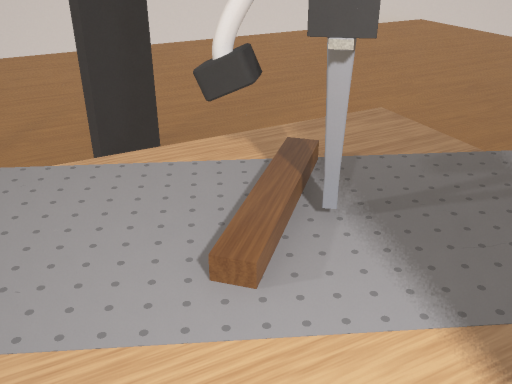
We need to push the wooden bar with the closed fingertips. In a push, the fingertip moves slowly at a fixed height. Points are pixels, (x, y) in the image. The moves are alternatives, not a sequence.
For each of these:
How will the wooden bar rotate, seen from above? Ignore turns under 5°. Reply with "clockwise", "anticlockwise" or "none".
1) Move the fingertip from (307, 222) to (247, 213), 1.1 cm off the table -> clockwise
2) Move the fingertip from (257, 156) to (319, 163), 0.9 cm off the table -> clockwise
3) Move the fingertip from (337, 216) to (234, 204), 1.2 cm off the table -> clockwise
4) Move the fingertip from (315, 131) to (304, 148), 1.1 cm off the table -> none
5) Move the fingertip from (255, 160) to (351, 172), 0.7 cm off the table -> clockwise
